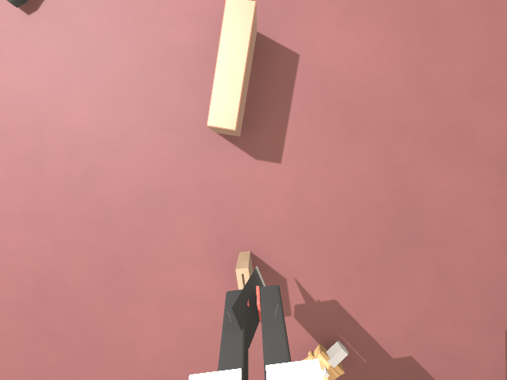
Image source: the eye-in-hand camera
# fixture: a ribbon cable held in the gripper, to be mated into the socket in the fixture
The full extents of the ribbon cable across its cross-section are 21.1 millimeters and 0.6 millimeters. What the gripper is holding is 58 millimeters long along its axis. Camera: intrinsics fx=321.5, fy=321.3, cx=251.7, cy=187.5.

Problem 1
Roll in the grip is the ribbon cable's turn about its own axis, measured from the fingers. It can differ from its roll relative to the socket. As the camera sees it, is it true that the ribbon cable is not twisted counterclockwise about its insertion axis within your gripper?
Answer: No
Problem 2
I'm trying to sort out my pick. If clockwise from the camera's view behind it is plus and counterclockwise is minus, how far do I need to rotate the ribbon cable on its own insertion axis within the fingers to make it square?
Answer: 15°
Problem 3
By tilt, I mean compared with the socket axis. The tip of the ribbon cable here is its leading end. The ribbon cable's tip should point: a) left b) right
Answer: a
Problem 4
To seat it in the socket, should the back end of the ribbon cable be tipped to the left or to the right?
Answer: right
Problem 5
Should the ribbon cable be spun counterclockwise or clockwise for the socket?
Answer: Clockwise
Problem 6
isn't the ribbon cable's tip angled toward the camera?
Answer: yes
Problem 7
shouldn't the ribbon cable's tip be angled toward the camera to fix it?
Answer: no
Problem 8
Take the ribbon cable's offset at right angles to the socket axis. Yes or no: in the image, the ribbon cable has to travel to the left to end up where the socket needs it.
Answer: Yes
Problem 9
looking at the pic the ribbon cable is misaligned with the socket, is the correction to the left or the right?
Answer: to the left
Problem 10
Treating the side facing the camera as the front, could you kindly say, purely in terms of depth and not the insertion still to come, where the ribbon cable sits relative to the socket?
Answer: In front of it
